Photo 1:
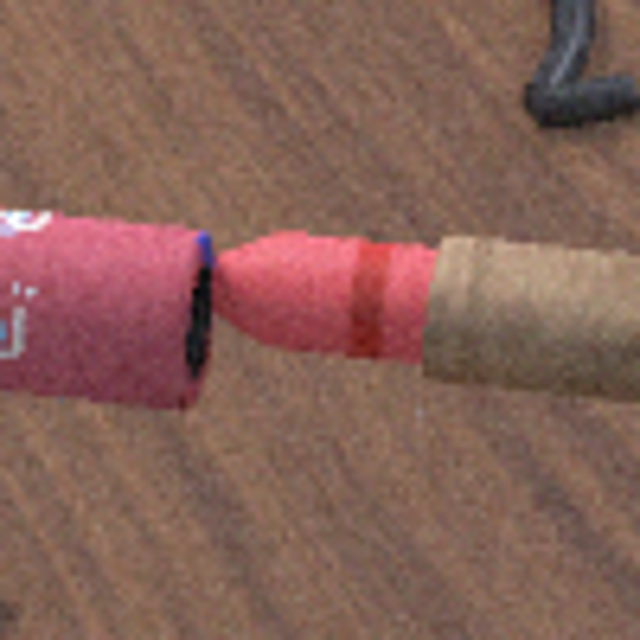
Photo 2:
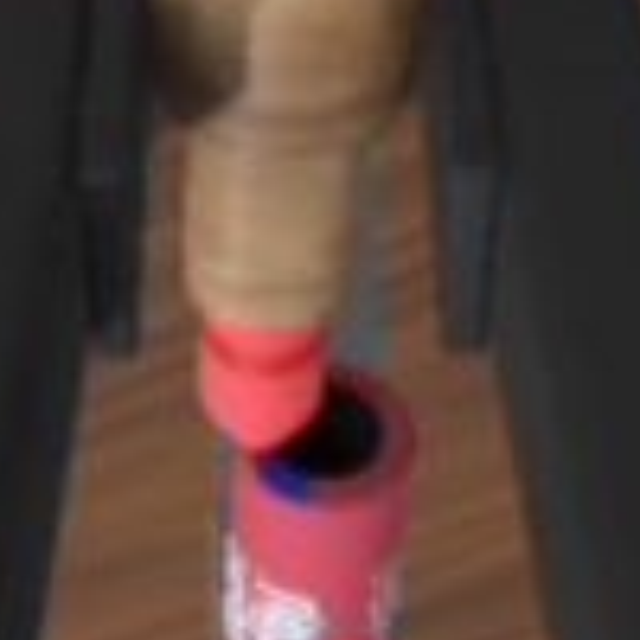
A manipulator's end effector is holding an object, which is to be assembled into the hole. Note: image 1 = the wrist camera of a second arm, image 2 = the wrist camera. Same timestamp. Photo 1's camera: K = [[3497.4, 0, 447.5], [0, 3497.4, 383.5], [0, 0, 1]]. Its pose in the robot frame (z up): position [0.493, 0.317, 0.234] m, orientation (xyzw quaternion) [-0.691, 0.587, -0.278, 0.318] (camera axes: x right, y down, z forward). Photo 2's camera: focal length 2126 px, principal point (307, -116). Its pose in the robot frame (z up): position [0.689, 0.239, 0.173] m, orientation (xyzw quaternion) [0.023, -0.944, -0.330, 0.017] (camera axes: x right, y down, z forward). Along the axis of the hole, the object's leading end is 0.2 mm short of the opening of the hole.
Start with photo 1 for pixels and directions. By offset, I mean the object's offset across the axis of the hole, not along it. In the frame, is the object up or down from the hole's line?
It's up from the line in the frame.

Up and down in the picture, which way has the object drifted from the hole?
Up

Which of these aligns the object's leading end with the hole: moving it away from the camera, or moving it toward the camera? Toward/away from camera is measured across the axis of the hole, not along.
Toward

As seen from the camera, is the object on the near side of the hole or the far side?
far

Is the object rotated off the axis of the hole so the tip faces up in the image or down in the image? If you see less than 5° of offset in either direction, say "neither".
neither

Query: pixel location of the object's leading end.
(215, 284)

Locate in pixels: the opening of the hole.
(199, 322)

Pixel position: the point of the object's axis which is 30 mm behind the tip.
(633, 329)

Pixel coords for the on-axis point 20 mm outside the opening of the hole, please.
(480, 352)

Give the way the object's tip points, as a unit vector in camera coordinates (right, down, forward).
[-0.99, -0.11, 0.11]

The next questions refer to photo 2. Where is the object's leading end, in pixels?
(258, 424)

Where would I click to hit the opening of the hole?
(324, 430)

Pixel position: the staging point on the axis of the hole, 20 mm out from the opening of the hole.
(343, 237)

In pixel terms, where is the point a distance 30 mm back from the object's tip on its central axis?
(277, 121)

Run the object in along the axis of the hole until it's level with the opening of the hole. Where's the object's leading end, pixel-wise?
(257, 425)

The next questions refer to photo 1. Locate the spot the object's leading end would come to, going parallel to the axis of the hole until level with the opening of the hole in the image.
(213, 283)
